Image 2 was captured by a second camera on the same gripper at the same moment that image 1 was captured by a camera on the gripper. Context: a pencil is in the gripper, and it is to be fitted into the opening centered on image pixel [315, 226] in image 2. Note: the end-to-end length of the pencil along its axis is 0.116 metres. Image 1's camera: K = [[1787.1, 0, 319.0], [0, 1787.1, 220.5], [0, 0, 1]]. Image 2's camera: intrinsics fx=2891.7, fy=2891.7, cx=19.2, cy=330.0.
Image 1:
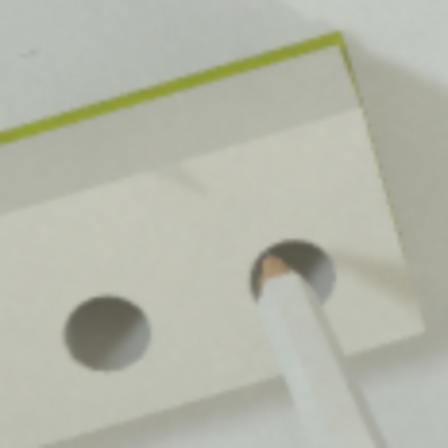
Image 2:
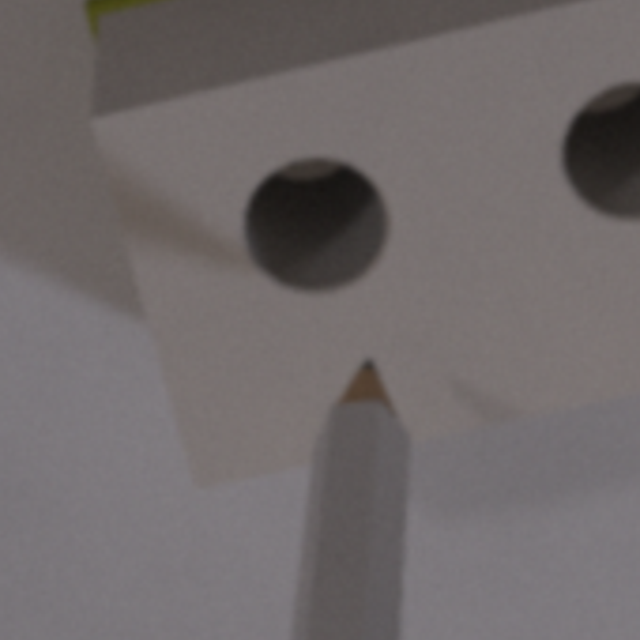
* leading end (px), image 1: (266, 252)
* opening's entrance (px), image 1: (293, 280)
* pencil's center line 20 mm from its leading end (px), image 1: (294, 318)
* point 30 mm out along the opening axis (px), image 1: (315, 383)
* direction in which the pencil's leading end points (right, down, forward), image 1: [-0.20, -0.40, 0.90]
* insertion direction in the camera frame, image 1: [-0.11, -0.41, 0.91]
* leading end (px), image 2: (368, 363)
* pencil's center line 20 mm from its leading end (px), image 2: (359, 474)
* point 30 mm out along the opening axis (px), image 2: (332, 378)
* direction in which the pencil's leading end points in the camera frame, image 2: [0.14, -0.42, 0.90]
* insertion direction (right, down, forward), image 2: [0.05, -0.42, 0.91]
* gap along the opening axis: 9 mm
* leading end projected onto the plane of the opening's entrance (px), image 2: (362, 319)
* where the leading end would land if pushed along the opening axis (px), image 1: (261, 226)

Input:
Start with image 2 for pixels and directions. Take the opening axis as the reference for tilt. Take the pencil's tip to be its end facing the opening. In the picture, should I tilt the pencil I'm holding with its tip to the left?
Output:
Yes

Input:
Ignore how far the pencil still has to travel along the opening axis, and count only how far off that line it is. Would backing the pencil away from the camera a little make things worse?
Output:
Yes

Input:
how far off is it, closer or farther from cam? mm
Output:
farther, 9 mm

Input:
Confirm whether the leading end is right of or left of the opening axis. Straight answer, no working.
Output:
right

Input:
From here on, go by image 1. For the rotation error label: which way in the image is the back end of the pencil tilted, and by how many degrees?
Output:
Right, 6°

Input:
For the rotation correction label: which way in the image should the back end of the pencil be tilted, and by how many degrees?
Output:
Left, 6°
